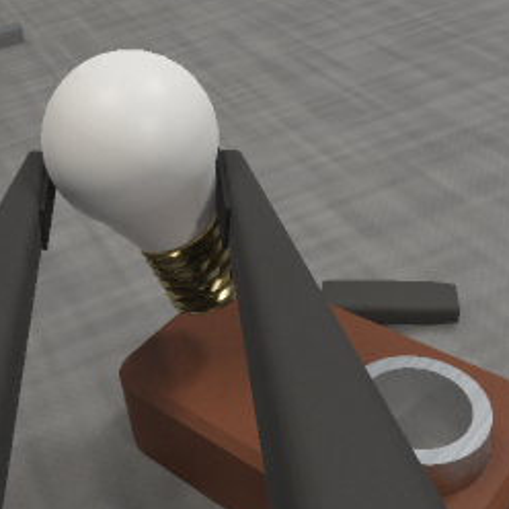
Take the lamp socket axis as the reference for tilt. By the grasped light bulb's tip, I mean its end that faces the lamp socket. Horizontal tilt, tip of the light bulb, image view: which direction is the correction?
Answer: Left

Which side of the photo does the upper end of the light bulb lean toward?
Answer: The left.

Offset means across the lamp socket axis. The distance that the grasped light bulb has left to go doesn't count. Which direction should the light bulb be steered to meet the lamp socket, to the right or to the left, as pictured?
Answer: It should be steered to the right.

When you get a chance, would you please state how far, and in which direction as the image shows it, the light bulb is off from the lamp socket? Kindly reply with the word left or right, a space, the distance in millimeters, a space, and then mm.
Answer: left 35 mm

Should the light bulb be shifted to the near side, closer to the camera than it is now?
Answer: Yes
